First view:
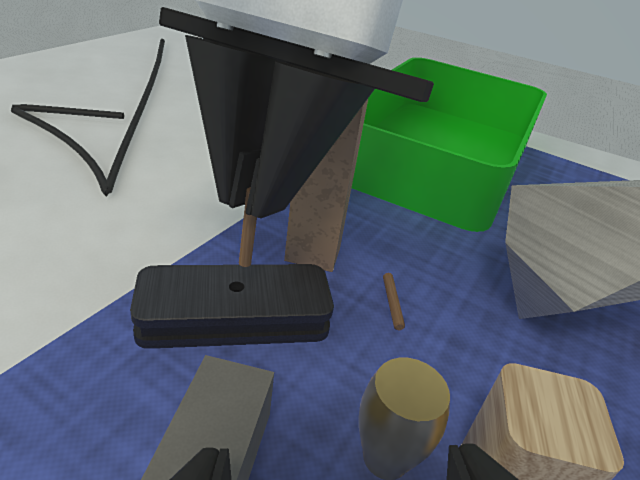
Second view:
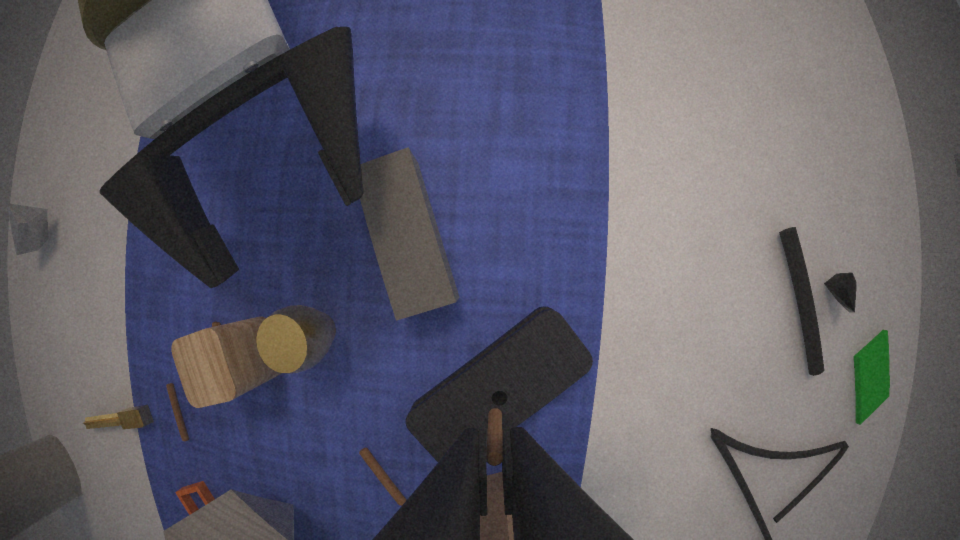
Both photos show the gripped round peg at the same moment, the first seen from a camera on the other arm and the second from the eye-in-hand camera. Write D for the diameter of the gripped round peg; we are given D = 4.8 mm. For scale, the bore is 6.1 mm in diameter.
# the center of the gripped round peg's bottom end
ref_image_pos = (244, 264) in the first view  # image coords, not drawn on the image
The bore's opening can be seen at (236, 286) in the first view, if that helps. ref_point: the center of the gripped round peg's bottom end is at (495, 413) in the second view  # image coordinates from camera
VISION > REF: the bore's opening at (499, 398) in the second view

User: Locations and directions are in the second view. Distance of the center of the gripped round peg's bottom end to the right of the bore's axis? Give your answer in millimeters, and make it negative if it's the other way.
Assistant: -2.2
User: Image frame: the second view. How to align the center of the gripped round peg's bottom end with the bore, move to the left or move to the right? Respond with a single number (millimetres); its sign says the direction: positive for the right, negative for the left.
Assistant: 2.2
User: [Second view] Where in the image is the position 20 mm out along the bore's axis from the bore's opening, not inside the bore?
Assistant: (501, 417)
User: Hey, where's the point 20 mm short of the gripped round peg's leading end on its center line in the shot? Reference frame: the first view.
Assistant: (249, 220)
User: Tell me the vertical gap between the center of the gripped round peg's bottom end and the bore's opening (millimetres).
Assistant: 11.2 mm
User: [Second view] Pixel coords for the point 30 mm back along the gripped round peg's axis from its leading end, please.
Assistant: (494, 454)
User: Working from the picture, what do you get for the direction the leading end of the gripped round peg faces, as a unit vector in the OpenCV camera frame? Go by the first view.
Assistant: [-0.18, 0.81, 0.56]
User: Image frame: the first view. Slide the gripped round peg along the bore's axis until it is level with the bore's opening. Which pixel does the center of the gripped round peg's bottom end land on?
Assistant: (243, 285)
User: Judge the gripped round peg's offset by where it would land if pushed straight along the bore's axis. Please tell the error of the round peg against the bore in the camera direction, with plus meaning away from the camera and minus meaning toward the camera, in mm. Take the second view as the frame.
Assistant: +1.8 mm
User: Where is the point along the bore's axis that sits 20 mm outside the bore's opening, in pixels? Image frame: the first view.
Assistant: (237, 246)
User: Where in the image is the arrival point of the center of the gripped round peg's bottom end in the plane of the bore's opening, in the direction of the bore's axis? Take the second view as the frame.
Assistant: (494, 403)
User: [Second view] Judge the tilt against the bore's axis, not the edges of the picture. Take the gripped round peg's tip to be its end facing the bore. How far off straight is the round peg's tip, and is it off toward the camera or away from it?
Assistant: 3°, toward the camera
